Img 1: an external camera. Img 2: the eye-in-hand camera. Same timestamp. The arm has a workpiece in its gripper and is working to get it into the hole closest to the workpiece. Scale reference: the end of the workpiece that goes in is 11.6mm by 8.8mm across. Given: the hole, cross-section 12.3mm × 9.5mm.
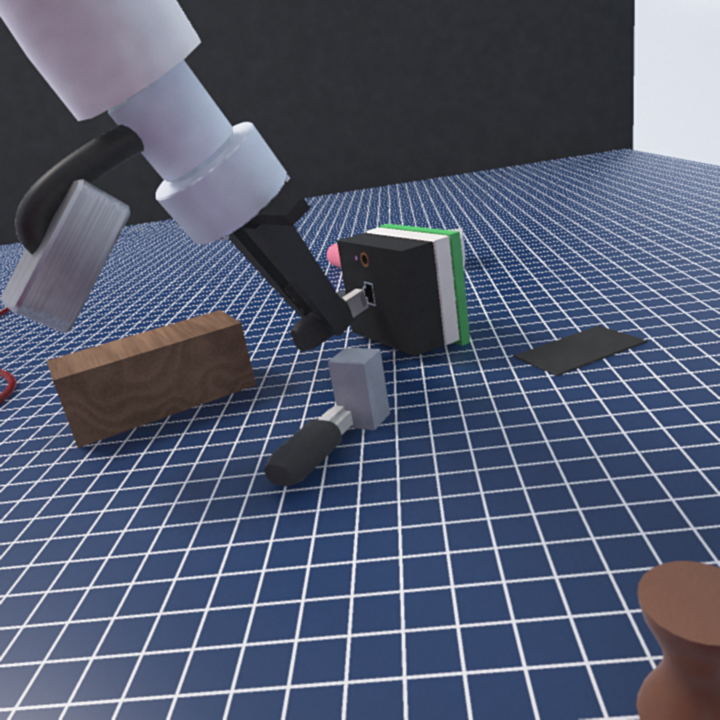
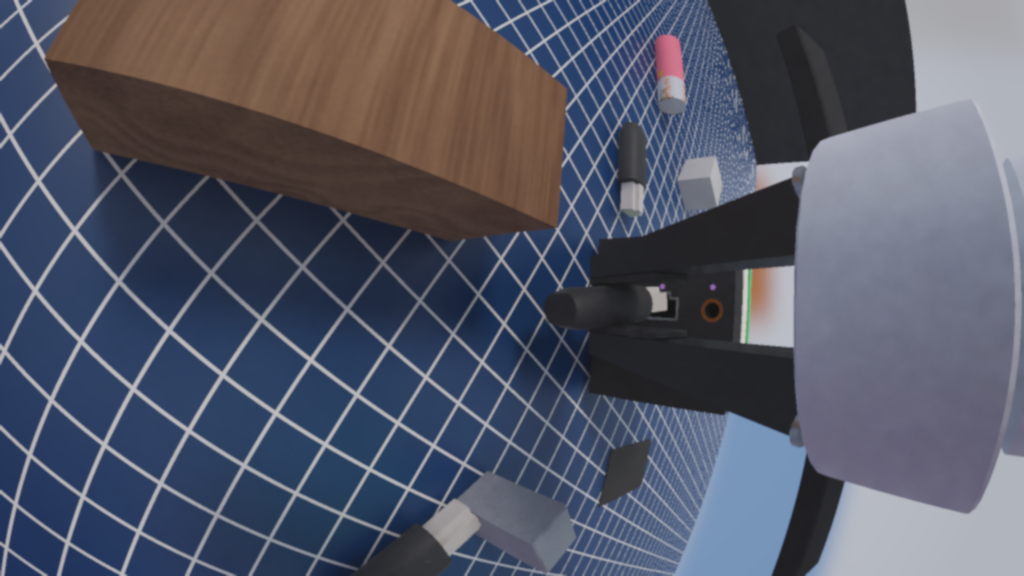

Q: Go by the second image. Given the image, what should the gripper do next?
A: Tilt the workpiece's rear end 9 degrees toward the top of the picture and 10 degrees nearer to the camera, pivoting on its leading end. Shift the workpiece 2 mm toward the bottom of the picture and 2 mm nearer to the camera. Then guide it straight in.
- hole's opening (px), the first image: (369, 293)
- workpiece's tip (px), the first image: (362, 297)
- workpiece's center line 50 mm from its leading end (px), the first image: (298, 339)
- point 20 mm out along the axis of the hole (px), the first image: (341, 303)
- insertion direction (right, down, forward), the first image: [0.83, -0.32, 0.45]
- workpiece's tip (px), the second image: (654, 301)
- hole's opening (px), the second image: (661, 308)
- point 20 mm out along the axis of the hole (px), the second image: (642, 305)
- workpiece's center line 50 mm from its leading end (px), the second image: (562, 309)
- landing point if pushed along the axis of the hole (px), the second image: (657, 302)
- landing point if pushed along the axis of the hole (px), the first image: (368, 295)
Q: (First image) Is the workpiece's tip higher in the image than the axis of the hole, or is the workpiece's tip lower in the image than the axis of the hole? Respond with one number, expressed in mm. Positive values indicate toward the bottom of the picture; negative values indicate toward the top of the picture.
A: 1
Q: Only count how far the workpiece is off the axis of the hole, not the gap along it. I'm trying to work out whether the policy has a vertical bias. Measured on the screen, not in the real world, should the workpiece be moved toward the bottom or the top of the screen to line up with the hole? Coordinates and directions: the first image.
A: Top
